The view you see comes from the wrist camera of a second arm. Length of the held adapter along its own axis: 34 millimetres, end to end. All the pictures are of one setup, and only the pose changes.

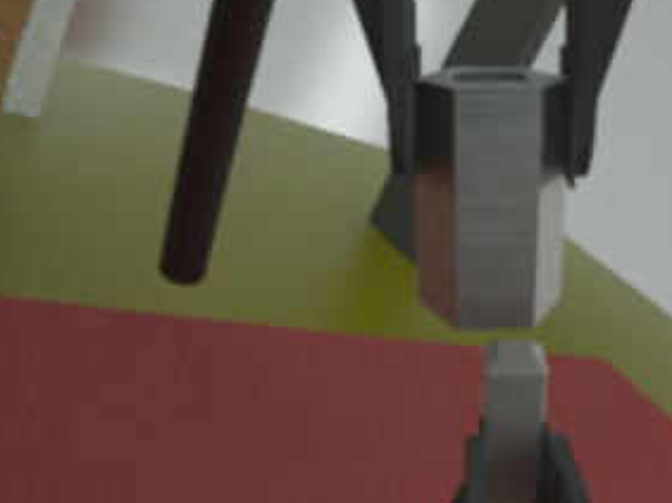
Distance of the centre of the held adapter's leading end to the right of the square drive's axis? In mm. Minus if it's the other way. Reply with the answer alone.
-4.2

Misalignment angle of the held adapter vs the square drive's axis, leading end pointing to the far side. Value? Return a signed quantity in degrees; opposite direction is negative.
2

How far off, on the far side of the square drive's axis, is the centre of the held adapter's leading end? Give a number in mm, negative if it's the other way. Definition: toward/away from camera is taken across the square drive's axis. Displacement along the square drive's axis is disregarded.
-0.5

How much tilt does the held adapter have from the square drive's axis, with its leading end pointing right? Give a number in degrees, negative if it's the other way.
1

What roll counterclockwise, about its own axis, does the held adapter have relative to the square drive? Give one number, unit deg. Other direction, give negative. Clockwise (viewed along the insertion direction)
3
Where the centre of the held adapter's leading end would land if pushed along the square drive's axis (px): (488, 348)
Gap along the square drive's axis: 8.3 mm

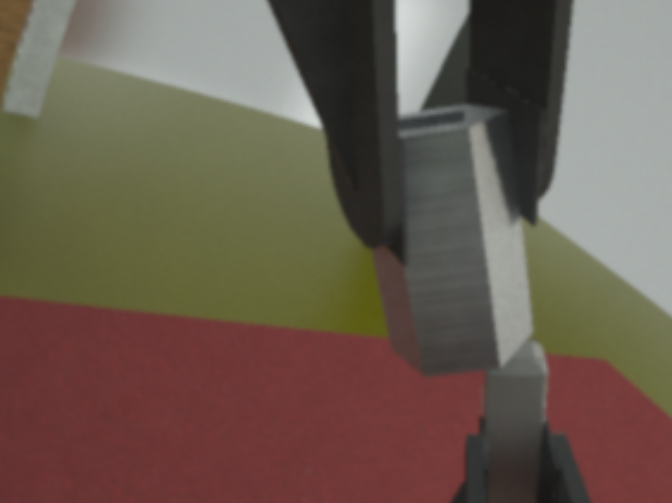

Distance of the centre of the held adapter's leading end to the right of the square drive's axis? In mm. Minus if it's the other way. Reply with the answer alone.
-8.3

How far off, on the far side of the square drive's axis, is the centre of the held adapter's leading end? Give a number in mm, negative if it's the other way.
-3.8

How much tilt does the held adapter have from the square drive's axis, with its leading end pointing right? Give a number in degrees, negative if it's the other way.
8

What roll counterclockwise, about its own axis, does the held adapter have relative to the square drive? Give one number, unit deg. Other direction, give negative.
0
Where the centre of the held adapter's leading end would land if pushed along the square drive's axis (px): (461, 359)
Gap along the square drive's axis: 2.8 mm

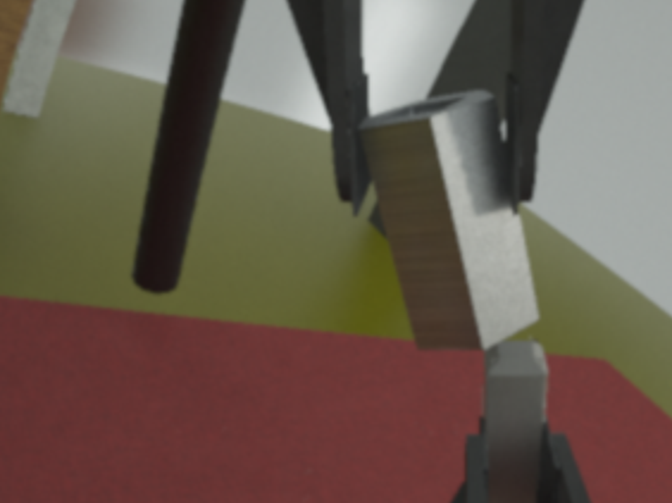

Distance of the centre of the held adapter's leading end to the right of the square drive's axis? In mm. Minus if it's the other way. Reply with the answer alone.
-6.7

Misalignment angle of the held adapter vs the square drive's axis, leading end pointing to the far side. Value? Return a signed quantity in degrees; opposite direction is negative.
0

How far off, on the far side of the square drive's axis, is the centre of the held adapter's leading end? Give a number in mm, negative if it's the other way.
0.6

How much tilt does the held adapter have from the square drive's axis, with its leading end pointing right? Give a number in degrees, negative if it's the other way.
12

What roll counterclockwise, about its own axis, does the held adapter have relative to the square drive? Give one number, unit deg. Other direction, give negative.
-23
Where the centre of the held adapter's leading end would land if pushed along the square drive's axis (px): (472, 345)
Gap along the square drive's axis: 4.2 mm

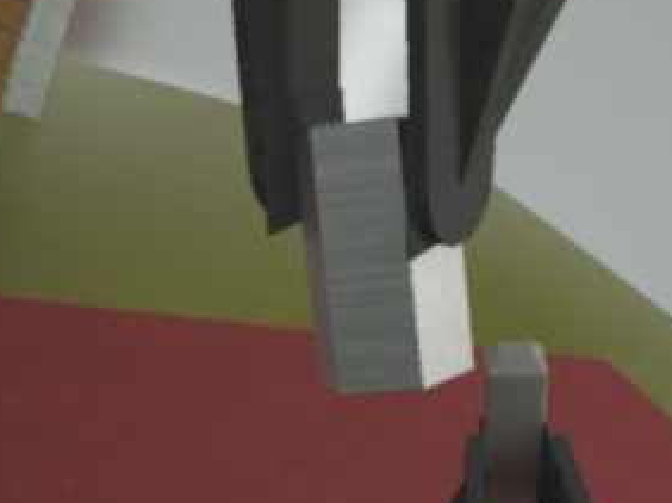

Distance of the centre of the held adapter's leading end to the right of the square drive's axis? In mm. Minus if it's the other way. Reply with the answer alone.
-17.6

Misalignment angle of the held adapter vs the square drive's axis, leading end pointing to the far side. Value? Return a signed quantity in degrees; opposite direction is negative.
-17

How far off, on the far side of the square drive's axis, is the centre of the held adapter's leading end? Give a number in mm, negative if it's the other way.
-14.0

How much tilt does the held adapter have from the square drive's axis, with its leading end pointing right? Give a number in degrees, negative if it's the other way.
6

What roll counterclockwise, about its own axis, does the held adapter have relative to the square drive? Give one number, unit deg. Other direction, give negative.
-5
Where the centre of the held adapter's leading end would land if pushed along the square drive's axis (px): (396, 395)
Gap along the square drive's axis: 3.3 mm

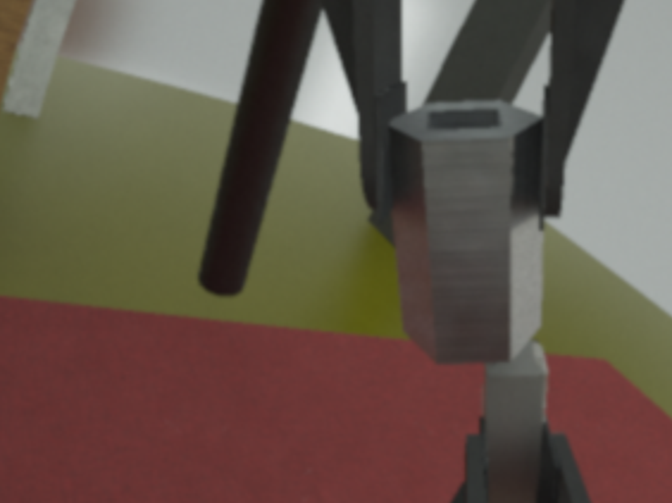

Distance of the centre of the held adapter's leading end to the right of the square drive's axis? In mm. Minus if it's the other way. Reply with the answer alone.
-6.9

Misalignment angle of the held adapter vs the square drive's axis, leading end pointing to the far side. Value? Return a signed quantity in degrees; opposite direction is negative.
6

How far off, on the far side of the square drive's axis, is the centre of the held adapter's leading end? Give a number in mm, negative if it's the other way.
0.4

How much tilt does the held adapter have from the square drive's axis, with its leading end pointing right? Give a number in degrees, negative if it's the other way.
2

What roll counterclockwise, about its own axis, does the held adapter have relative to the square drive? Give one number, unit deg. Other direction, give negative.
0
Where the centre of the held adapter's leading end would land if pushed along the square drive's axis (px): (471, 346)
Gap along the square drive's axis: 2.8 mm

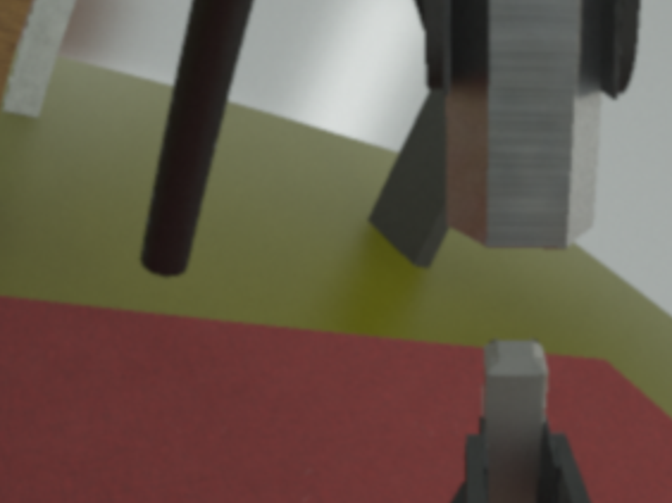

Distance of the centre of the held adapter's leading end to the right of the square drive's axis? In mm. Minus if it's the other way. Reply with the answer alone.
0.0

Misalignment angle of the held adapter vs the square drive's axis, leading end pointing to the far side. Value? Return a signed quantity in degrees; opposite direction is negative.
0

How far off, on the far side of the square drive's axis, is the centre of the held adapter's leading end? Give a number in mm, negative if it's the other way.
0.0

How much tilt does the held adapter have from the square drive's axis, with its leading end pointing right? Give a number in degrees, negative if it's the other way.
0

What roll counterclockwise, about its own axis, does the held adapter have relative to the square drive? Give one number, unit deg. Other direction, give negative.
0
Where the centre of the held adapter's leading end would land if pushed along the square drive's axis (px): (515, 348)
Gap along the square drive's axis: 20.0 mm

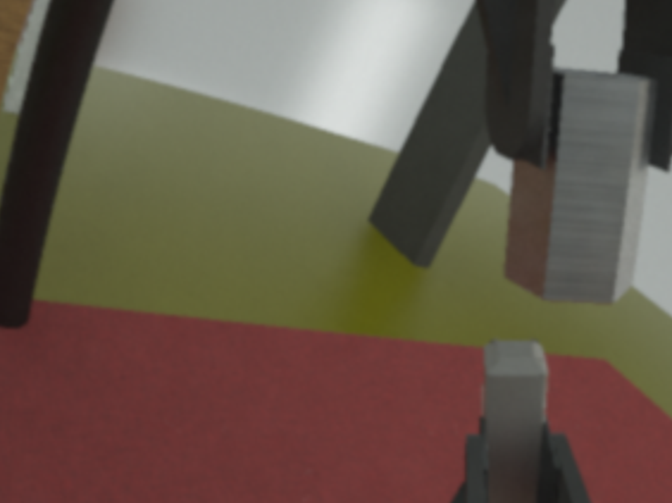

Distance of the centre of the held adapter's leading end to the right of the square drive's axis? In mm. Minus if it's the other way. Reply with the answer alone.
7.9

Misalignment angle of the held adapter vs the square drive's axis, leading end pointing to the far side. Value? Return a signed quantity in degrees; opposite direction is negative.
-3

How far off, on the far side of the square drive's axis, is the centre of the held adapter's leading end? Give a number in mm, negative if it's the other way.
8.7

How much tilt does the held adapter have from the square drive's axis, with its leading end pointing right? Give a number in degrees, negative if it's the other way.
-3

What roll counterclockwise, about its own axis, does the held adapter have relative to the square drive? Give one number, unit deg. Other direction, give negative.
0
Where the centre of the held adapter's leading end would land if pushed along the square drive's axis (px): (565, 327)
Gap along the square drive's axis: 8.2 mm

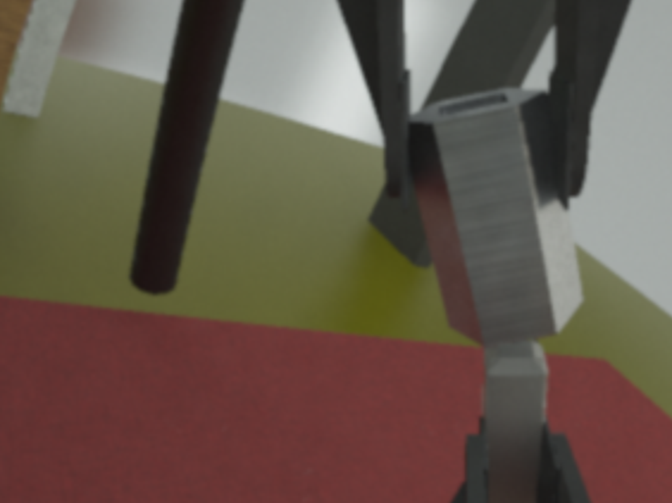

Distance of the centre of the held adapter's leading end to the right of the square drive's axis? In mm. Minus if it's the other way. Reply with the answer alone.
-0.1

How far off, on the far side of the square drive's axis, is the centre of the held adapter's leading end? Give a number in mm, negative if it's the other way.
2.4

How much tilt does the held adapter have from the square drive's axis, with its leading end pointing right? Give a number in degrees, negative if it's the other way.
12

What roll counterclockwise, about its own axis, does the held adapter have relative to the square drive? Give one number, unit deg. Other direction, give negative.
0
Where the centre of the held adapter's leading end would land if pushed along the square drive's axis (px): (514, 341)
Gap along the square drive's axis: 4.6 mm
